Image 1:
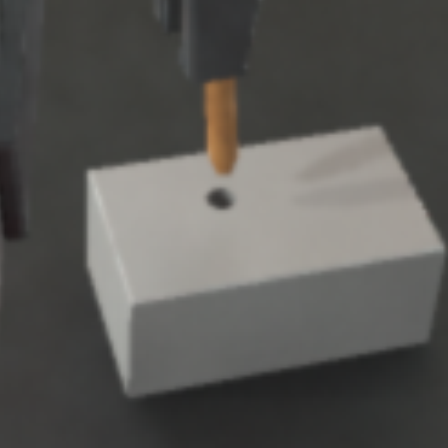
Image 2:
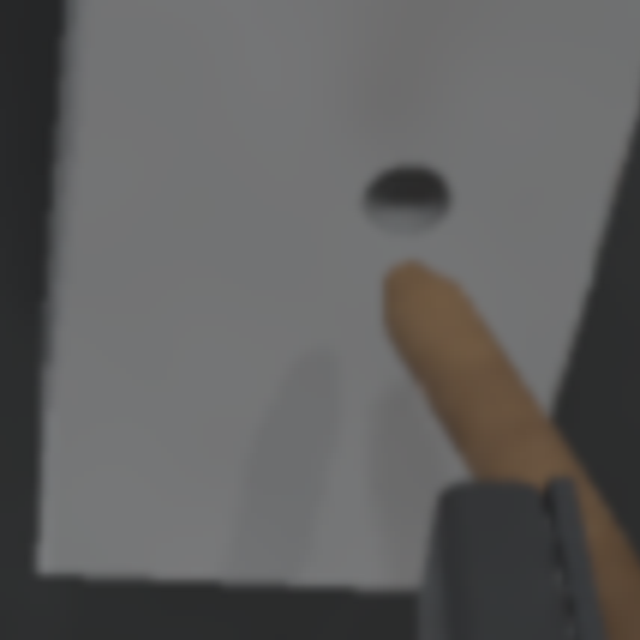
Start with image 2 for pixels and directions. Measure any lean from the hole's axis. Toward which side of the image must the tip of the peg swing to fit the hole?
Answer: Right
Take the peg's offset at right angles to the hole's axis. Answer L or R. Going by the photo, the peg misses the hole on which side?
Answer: L
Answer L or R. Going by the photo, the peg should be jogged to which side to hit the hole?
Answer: R
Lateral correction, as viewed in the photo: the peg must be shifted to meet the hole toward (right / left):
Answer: Right
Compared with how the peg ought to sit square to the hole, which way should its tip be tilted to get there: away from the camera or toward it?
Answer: Away from the camera
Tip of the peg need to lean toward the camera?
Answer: No
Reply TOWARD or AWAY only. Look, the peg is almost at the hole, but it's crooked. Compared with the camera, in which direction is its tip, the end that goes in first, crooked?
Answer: TOWARD
